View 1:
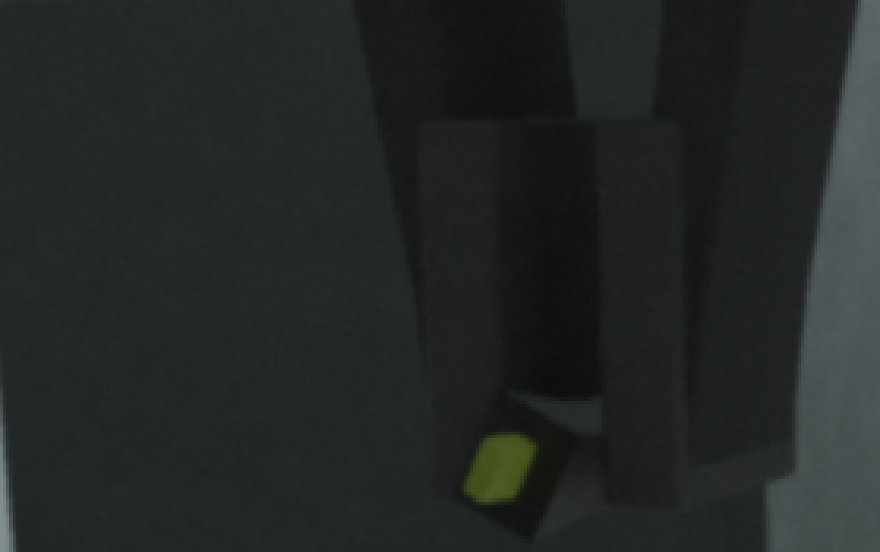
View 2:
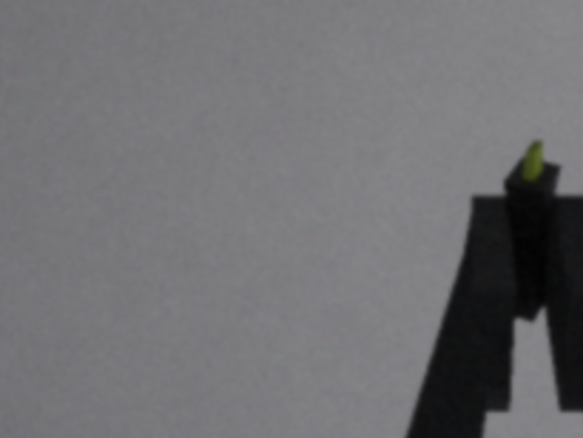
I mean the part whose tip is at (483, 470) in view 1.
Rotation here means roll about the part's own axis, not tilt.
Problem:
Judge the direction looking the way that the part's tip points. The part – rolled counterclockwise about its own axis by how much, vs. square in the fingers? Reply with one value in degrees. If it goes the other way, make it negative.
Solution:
25

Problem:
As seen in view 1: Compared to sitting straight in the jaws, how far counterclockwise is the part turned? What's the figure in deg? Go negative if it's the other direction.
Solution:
-25
